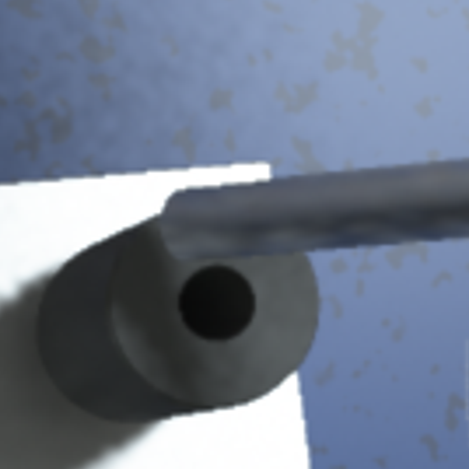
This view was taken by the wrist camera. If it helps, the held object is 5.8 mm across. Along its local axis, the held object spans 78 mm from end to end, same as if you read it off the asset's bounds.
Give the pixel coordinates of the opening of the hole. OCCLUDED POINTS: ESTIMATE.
(217, 303)
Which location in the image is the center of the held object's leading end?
(180, 224)
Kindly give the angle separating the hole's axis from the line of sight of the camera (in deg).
18.2°
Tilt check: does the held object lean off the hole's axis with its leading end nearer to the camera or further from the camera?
nearer
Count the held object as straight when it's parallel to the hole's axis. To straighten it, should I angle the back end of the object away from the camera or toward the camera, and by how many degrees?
Toward the camera, 30.2 degrees
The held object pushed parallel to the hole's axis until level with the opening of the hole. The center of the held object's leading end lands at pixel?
(157, 234)
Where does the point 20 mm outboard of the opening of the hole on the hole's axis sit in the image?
(304, 276)
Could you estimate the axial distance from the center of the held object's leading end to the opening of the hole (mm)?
6.1 mm
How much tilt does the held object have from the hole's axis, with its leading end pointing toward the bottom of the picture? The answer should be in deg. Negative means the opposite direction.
-12.4
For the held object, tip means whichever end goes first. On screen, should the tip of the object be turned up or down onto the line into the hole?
down
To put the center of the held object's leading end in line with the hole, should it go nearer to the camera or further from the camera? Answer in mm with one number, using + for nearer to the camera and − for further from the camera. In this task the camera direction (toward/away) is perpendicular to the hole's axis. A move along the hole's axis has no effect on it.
-2.5
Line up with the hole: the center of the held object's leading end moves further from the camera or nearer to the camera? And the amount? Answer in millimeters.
further, 2.5 mm
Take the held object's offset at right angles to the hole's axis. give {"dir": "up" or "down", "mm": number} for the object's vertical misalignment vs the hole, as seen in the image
{"dir": "up", "mm": 6.9}
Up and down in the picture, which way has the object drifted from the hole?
Up
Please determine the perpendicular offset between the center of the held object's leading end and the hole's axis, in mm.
7.3 mm
